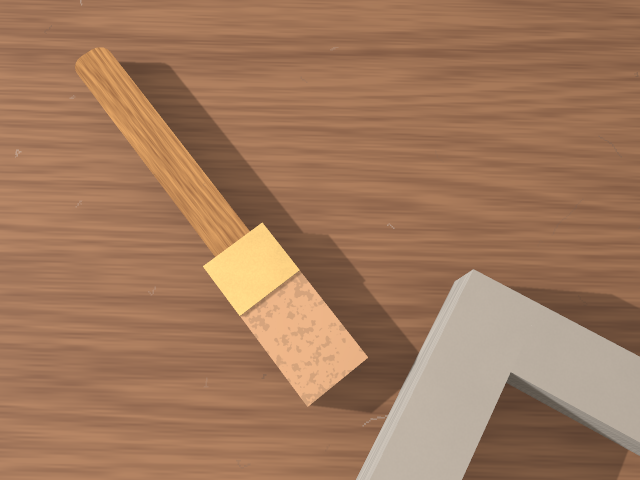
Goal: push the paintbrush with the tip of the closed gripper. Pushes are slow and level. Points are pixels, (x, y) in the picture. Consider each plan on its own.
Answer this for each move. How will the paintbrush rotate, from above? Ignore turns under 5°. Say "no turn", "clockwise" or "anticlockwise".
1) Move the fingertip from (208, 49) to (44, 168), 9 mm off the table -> anticlockwise
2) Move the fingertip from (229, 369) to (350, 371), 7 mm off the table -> anticlockwise
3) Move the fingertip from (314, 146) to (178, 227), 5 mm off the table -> anticlockwise
